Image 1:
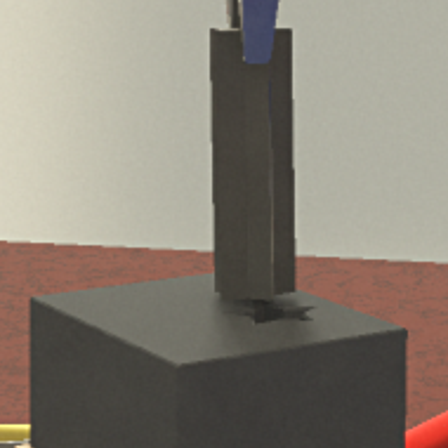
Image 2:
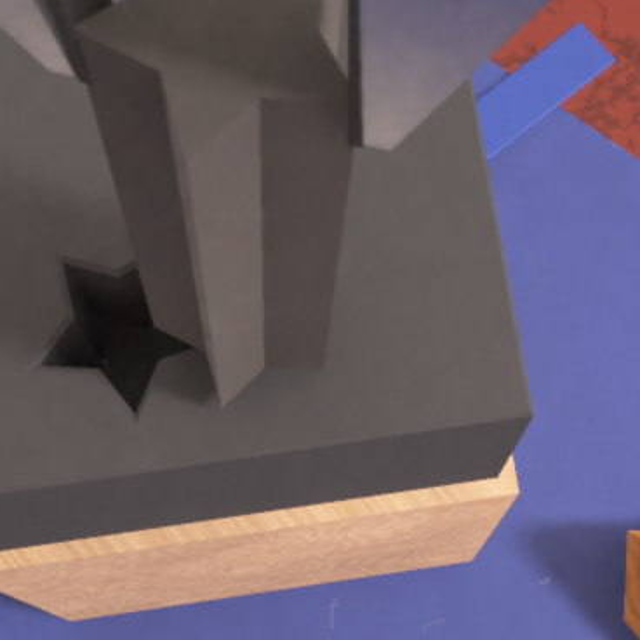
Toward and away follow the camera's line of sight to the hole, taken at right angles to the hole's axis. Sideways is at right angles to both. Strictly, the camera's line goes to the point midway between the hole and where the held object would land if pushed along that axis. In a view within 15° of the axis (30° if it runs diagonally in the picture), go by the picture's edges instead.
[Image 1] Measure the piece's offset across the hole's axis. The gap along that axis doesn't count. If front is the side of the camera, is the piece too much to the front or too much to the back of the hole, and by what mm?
Too much to the back, 19.4 mm.
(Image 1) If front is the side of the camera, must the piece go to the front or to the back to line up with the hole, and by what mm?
To the front, 19.4 mm.
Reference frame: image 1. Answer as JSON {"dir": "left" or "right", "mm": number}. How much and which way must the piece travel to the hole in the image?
{"dir": "right", "mm": 7.5}
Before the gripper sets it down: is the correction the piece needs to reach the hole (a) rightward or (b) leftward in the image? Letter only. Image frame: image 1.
a
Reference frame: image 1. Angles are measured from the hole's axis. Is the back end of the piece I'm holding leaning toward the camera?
No.
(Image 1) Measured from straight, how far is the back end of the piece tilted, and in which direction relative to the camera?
3.0°, away from the camera
